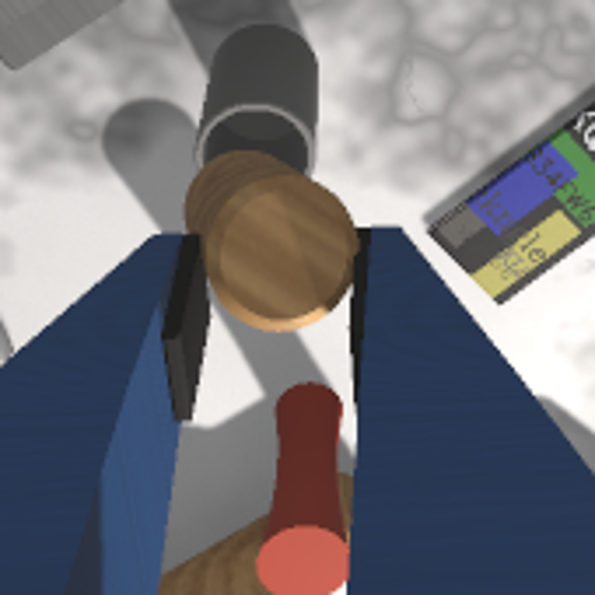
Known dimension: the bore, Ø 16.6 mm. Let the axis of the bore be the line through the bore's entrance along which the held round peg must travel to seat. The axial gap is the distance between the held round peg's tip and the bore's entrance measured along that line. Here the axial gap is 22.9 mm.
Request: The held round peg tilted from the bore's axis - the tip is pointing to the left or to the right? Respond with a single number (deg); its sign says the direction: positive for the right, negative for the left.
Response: -6

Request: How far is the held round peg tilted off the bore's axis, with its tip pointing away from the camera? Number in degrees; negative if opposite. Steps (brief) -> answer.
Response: Tip at (242, 208)
30 mm back along its center line: (265, 233)
If it were straight, that would be at (226, 341)
The difference has a component of 95.0 px nearer to the camera
At about 7.22 px/mm, that's 95.0 / 7.22 = 13.2 mm
Its back end leans asin(13.2 / 30) = 26° that way, so its tip points further from the camera
So: 26

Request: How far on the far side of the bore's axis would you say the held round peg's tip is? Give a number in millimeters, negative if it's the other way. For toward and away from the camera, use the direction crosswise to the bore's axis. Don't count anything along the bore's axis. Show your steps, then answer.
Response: Tip at (242, 208), bore at (255, 156)
Gap along the axis ≈ 22.9 mm
Pushed straight in, it lands at (252, 130)
Its miss has a component of 26.2 px nearer to the camera
Scale that way ≈ 5.73 px/mm
Offset = 26.2 / 5.73 = 4.6 mm
So: -4.6

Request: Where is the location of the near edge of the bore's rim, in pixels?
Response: (261, 109)

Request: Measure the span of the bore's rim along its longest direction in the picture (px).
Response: 106 px

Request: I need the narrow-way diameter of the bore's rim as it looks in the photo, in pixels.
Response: 93 px

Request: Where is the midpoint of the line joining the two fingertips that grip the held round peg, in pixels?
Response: (282, 271)

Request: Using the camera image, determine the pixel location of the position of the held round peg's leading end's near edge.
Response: (246, 159)

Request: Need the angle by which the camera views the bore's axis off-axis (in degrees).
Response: 29 degrees

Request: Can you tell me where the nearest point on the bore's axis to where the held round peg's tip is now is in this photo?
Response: (246, 237)

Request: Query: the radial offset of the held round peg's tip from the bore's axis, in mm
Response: 4.7 mm
